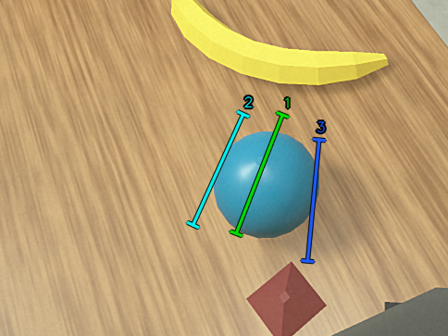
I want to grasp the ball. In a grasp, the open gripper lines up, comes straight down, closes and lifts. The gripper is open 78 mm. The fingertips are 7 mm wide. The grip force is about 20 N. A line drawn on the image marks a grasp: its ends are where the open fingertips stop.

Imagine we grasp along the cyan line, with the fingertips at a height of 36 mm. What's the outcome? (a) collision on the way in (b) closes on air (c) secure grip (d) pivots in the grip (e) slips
e
